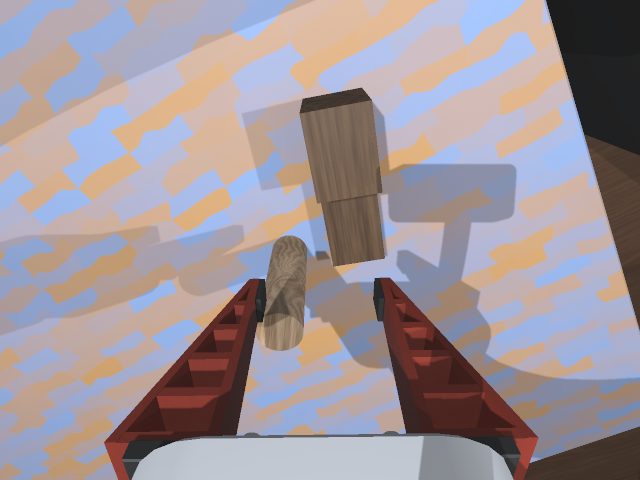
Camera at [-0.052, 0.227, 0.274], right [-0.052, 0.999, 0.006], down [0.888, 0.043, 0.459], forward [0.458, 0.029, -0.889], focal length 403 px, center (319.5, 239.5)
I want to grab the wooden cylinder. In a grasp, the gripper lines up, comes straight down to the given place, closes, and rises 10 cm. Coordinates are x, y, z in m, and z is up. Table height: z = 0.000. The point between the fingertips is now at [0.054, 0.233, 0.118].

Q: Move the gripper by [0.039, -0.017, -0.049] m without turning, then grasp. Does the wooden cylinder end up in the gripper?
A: Yes

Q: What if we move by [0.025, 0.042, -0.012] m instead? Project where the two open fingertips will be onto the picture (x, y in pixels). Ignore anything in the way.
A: [350, 320] and [445, 319]

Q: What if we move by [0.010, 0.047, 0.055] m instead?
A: [381, 405] and [520, 403]

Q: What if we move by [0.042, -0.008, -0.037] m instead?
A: [260, 312] and [344, 311]

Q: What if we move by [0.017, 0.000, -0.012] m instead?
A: [268, 304] and [367, 303]
